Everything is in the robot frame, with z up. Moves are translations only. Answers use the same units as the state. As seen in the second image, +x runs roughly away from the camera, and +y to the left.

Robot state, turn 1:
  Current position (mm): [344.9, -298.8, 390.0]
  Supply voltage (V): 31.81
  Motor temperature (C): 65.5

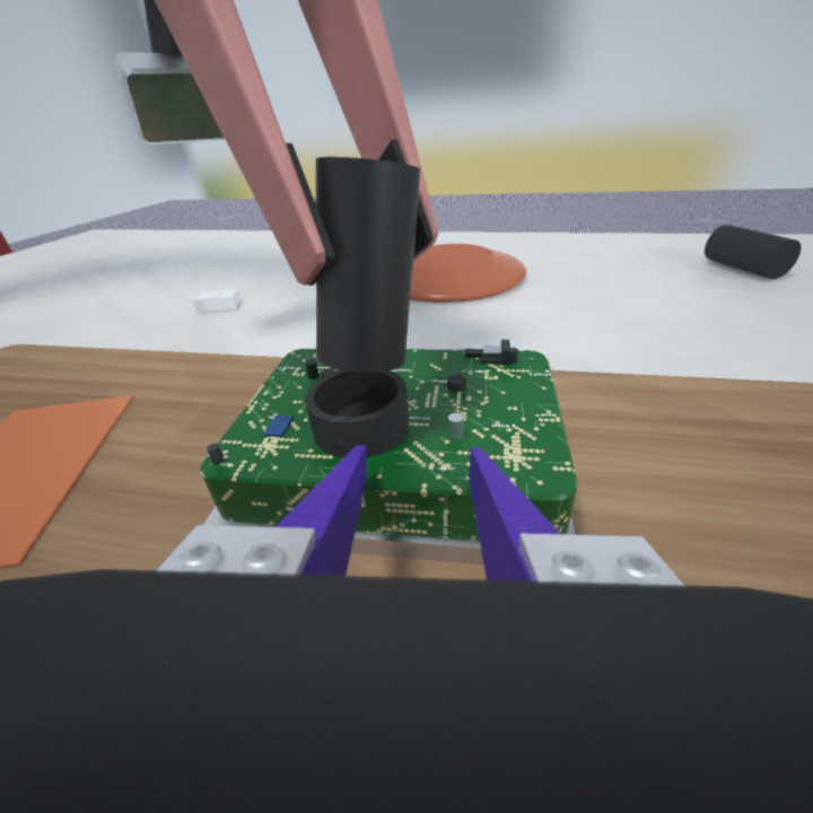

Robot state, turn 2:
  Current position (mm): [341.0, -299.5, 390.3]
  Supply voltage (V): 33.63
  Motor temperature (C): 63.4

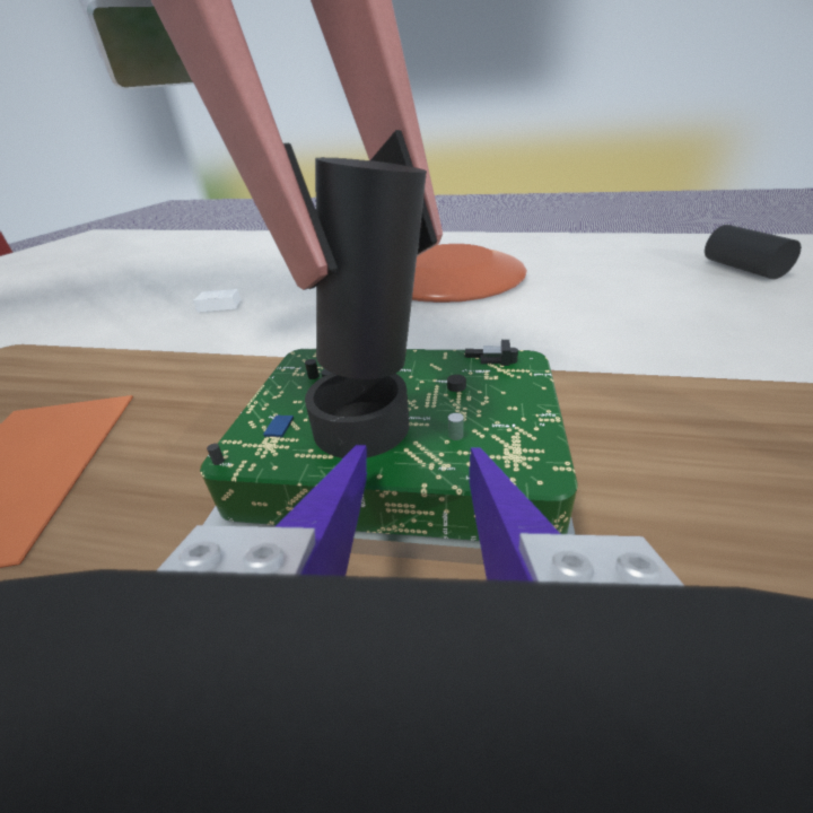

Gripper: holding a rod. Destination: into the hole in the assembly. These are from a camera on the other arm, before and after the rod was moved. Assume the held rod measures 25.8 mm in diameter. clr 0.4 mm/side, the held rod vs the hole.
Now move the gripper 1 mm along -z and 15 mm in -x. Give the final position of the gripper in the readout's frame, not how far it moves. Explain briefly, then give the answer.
Now at [341.0, -299.5, 390.3]
Move by [-15.0, 0.0, -1.0]
x: 341.0 - 15.0 = 326.0
y: -299.5 + 0.0 = -299.5
z: 390.3 - 1.0 = 389.3
Answer: [326.0, -299.5, 389.3]
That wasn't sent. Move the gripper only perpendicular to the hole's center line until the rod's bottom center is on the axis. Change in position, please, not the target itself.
[1.8, 3.4, 0.0]
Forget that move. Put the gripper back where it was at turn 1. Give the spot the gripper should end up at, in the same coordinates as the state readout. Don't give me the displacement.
[344.9, -298.8, 390.0]
